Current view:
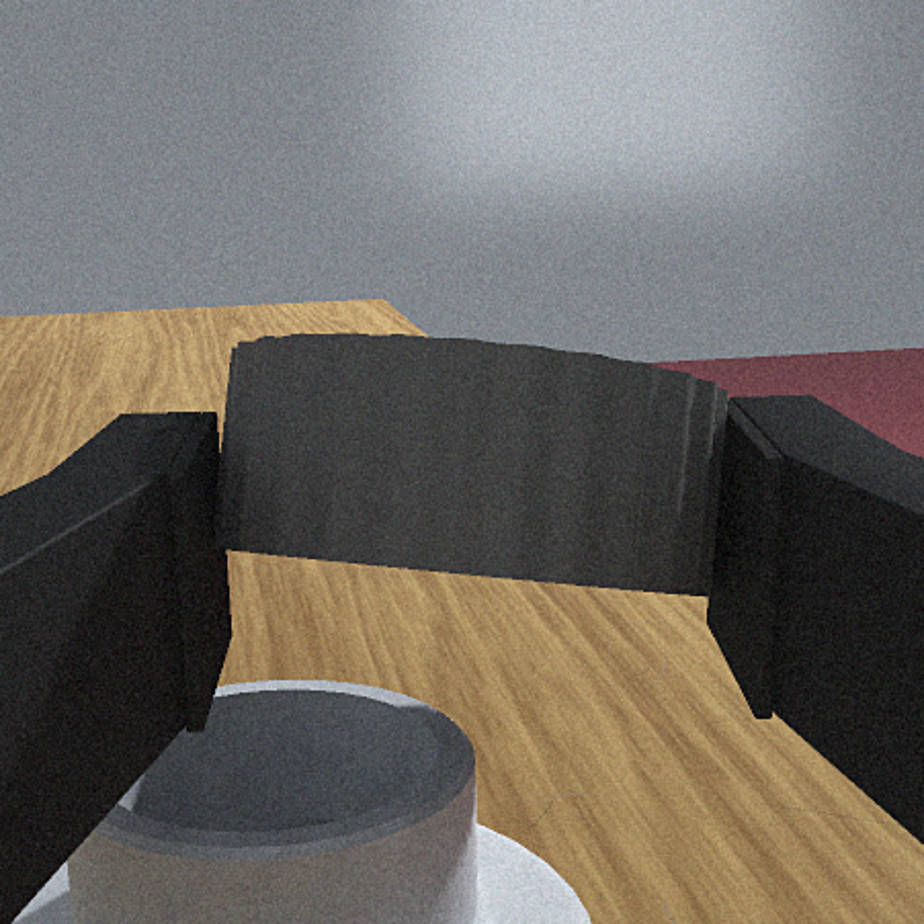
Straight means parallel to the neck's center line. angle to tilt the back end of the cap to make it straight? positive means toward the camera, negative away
+17°
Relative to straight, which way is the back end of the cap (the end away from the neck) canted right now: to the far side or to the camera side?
Far side
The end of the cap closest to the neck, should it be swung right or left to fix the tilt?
It should be swung right.
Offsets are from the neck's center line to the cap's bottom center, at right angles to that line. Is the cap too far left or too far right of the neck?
right
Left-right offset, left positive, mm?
-17 mm
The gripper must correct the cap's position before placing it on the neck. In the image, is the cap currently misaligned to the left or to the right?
To the right
